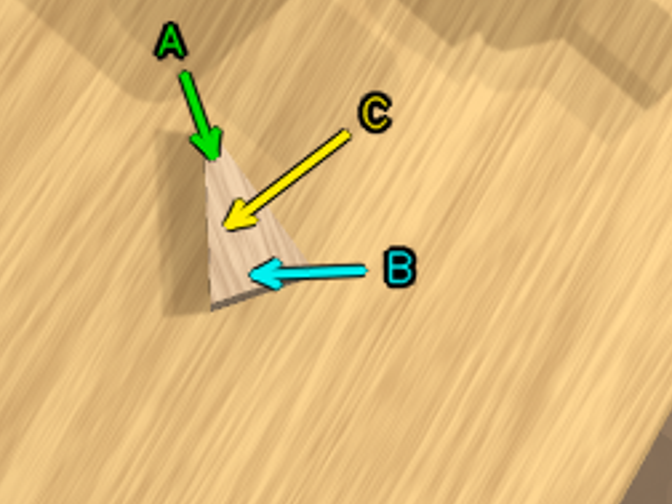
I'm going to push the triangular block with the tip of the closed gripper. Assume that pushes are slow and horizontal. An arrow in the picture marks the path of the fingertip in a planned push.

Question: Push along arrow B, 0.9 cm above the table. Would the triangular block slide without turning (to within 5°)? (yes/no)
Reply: no
